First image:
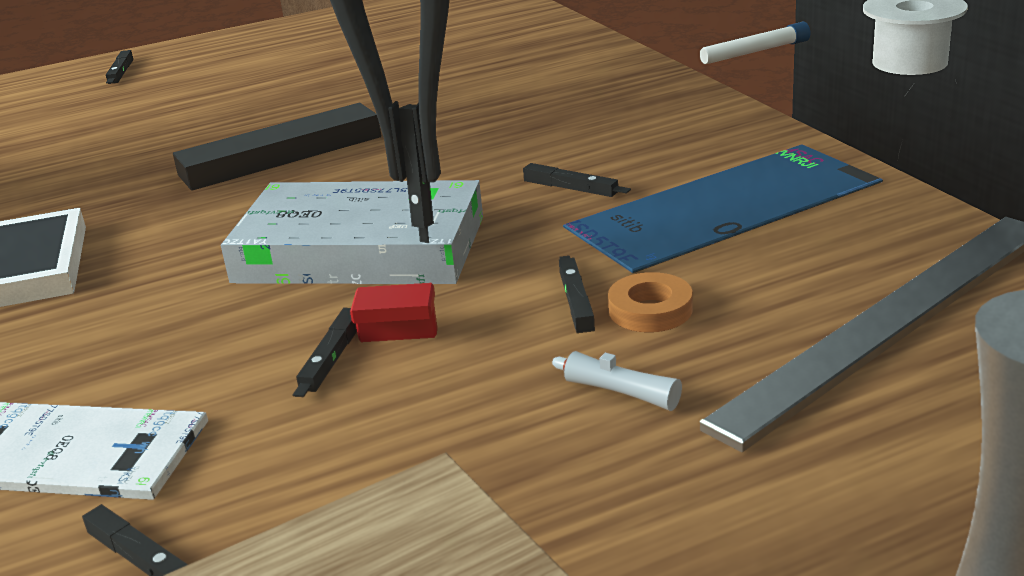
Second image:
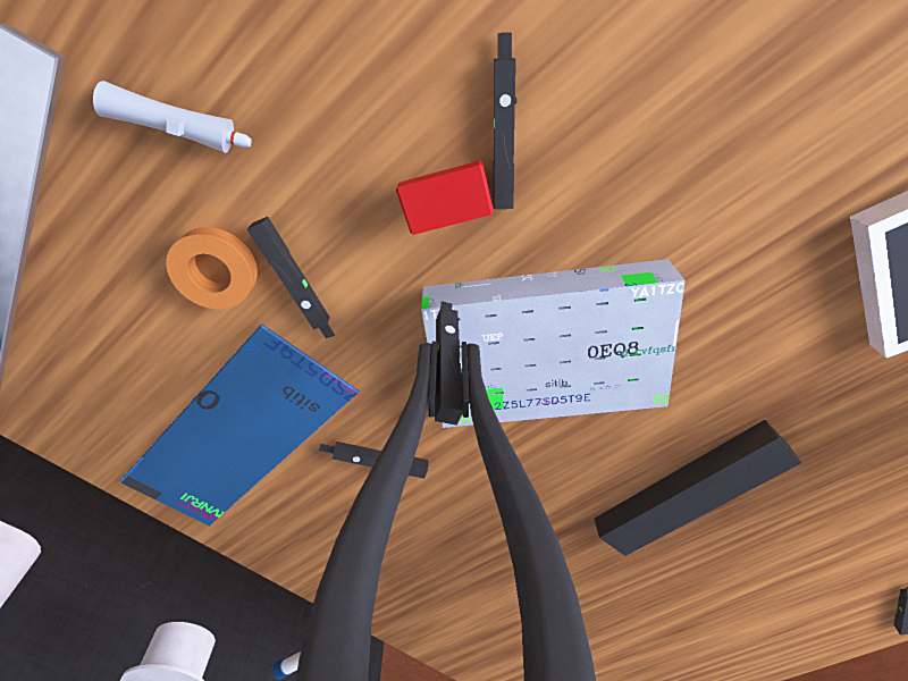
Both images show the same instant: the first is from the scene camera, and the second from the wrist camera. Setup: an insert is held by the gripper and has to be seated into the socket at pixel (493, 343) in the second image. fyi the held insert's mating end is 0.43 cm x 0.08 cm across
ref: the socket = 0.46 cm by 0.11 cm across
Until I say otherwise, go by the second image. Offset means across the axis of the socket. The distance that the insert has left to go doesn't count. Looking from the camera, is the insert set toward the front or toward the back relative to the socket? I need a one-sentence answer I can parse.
It is set toward the front.
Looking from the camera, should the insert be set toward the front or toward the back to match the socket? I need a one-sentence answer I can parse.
It should be set toward the back.
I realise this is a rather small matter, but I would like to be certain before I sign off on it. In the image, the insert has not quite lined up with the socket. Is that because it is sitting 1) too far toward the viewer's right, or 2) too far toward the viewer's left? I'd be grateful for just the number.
2
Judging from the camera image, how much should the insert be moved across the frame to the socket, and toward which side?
16.9 mm toward the right
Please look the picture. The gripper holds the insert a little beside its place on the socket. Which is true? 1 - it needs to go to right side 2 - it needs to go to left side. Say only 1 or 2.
1
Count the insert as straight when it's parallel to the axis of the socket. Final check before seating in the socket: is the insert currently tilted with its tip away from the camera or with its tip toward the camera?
It is tilted with its tip 7° toward the camera.
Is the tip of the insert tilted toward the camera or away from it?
toward
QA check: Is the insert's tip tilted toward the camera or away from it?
The tip is tilted 7° toward the camera.
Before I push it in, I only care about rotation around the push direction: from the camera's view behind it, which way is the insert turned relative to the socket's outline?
Clockwise
